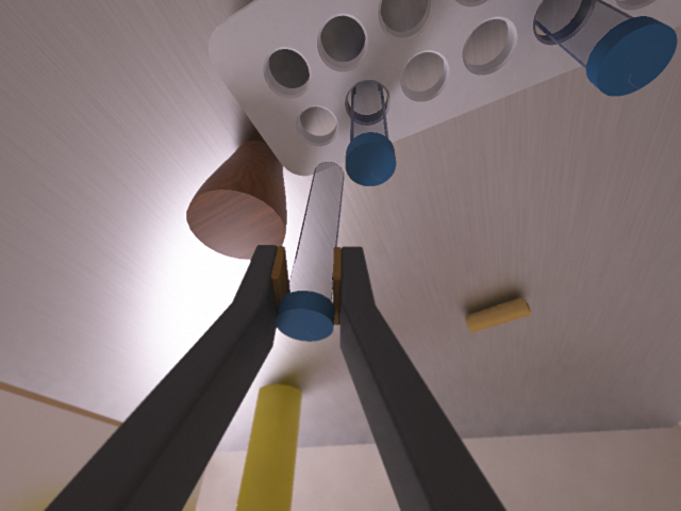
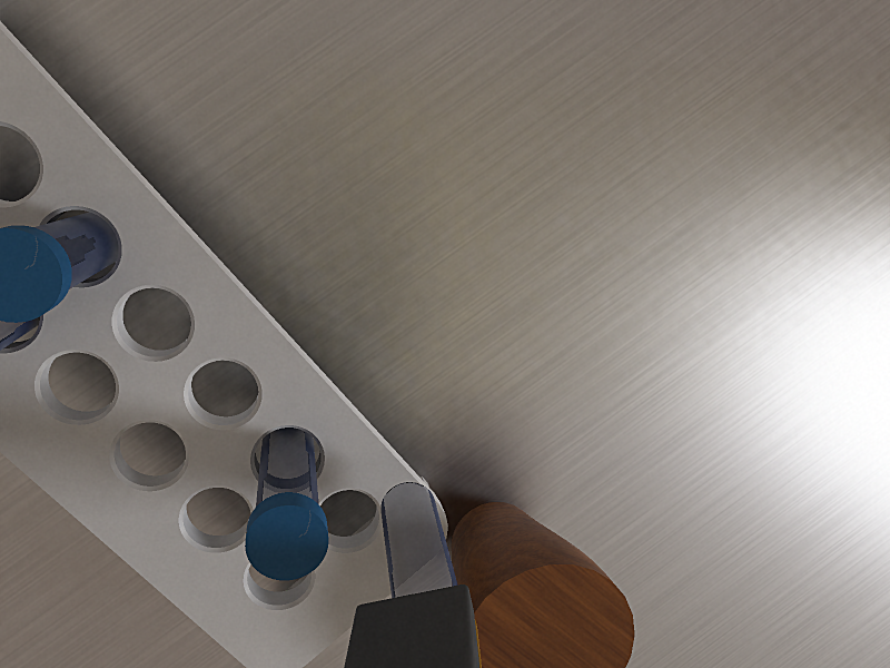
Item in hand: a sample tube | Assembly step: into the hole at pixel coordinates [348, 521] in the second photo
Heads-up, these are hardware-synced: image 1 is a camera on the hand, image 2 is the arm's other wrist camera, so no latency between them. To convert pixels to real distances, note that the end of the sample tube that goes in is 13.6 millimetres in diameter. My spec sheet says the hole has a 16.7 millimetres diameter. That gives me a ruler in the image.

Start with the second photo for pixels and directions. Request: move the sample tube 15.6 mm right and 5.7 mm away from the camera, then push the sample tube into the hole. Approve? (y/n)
No. That move goes the wrong way. Swing the sample tube's rear end 4 degrees right, pivoting on its tip. Shift the sample tube 15.6 mm left and 5.7 mm away from the camera. Then guide it straight in.
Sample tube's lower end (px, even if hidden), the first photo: (329, 174)
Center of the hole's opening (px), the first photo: (317, 126)
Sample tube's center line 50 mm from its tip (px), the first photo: (316, 254)
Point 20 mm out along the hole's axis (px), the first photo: (313, 152)
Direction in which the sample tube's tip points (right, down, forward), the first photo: [0.06, -0.71, 0.70]
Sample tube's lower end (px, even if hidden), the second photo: (407, 505)
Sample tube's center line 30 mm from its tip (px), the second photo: (421, 573)
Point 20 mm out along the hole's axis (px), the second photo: (354, 559)
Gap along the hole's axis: 11.8 mm
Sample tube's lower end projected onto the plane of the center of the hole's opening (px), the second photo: (401, 485)
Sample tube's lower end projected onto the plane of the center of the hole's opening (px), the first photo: (330, 159)
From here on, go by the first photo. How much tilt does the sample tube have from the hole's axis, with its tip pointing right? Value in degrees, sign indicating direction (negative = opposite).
2
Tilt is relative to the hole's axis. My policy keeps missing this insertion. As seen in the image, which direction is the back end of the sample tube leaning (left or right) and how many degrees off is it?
Left, 2 degrees
